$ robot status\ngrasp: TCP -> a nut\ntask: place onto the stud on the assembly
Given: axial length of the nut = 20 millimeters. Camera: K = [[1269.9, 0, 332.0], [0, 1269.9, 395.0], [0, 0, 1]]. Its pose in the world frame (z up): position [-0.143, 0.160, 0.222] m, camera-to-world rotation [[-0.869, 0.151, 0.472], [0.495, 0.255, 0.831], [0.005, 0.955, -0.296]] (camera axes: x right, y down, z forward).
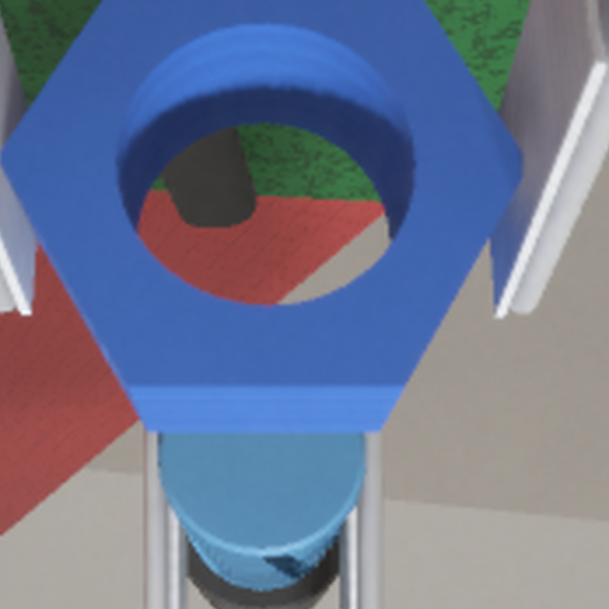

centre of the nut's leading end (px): (264, 240)
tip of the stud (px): (262, 449)
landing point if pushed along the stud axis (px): (264, 294)
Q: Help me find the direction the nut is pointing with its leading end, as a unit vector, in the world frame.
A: [0.55, 0.83, -0.09]
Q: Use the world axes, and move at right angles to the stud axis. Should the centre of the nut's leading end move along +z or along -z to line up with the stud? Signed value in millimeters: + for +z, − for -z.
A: 17.7
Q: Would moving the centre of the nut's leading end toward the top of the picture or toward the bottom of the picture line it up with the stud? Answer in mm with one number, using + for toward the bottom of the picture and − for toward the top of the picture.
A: 17.8
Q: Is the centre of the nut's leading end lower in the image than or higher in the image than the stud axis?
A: higher
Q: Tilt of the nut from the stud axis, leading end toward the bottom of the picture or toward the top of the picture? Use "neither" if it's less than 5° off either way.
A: neither
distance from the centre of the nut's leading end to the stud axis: 17.8 mm
